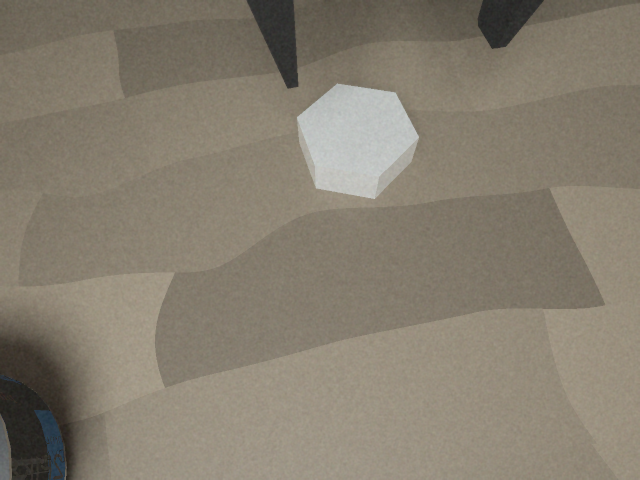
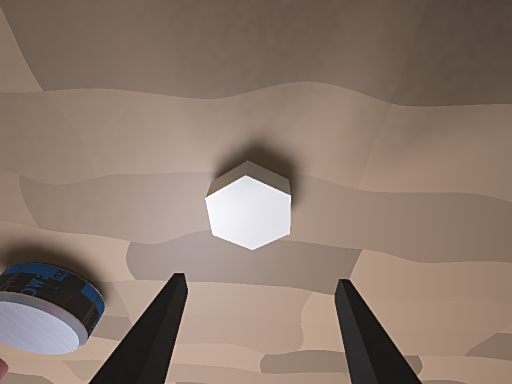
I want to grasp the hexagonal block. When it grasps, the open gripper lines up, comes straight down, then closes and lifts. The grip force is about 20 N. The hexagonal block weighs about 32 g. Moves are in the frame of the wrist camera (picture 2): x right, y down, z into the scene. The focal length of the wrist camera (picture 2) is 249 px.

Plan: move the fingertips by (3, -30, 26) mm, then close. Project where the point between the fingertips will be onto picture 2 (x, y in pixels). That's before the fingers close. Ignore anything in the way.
(264, 213)

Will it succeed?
No.

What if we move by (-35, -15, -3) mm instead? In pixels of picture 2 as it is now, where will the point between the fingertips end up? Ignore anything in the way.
(181, 252)

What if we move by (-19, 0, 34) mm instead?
(227, 263)
